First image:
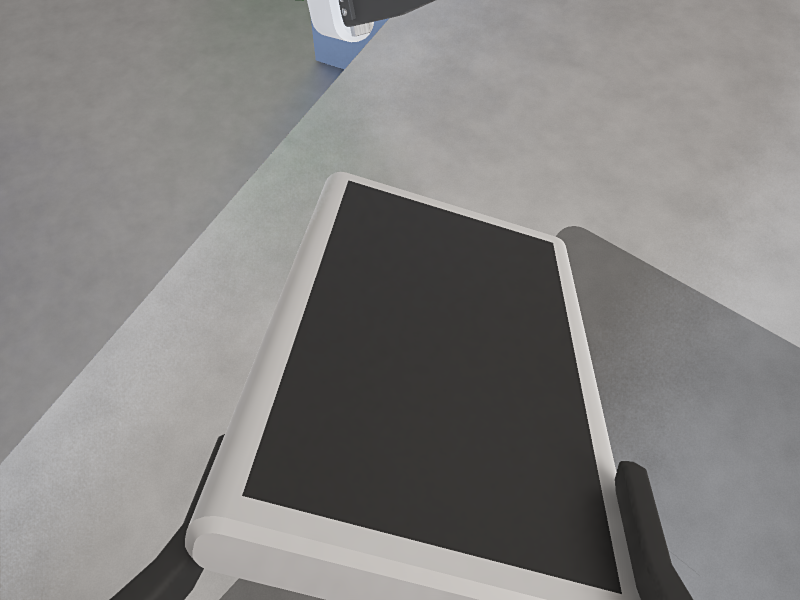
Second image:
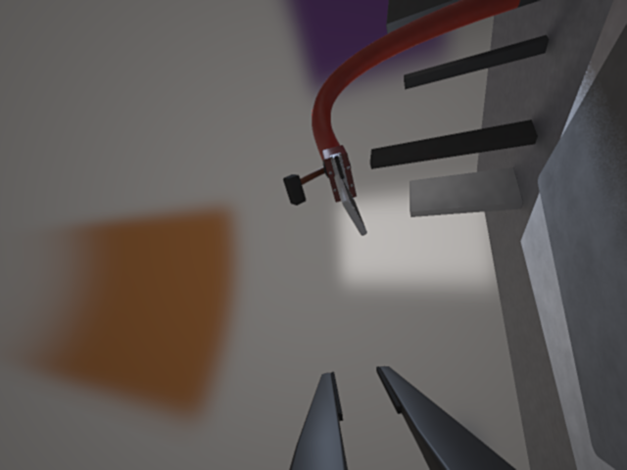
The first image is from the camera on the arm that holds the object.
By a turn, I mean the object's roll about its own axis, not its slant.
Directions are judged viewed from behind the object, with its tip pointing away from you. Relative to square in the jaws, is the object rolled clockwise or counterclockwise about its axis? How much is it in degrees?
15 degrees clockwise
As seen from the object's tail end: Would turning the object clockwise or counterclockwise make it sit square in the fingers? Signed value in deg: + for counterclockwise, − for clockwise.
15
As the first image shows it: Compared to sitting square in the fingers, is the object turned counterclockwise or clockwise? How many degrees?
15 degrees clockwise
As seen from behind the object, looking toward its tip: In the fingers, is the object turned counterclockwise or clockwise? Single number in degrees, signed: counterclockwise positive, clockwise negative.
-15
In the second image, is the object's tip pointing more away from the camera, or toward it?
Toward
